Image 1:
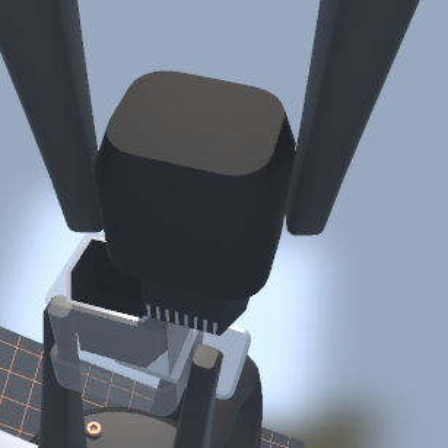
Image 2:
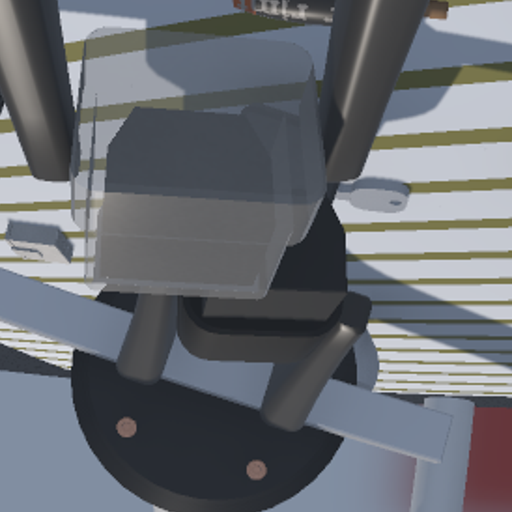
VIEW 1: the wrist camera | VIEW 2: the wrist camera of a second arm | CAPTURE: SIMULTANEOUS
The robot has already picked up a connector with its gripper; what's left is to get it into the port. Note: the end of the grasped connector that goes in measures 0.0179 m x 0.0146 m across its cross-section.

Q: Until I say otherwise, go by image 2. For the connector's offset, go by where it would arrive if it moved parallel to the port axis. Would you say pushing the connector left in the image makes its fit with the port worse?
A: No
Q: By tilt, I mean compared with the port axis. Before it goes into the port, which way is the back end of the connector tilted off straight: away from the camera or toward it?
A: The back end is tilted 10° away from the camera.
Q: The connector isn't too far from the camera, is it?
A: Yes, it is.
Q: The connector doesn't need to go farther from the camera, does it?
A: No, it doesn't.
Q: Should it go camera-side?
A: Yes.
